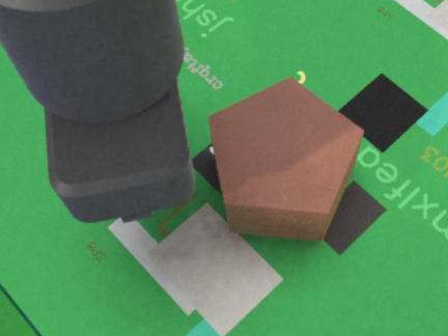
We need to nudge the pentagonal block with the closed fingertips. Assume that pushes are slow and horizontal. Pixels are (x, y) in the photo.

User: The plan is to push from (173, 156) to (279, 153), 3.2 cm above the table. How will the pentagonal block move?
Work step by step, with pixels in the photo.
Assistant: In the photo, it goes mostly right.
The center of mass is at (282, 163). Projected to the push's height, it's at (283, 153).
The push's line passes through the center of mass.
Pushing right, through the center of mass, slides it with almost no turn.
Answer: It slides along with almost no turn.
